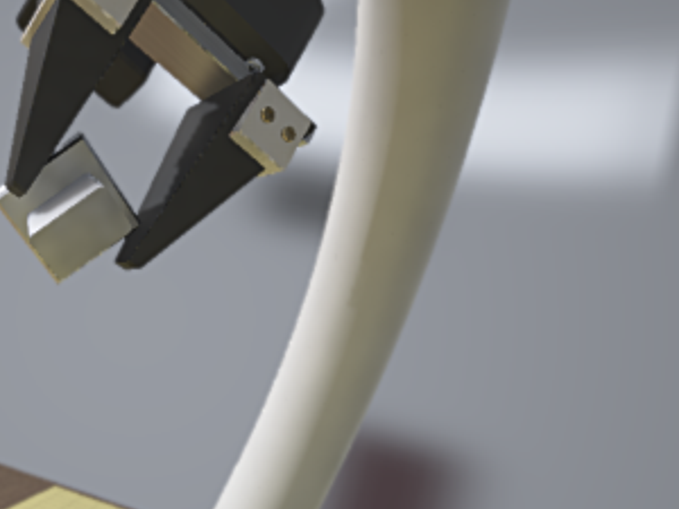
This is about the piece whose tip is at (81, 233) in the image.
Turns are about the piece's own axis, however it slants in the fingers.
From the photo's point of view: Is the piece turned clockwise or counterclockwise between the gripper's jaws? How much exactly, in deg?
19.8 deg clockwise
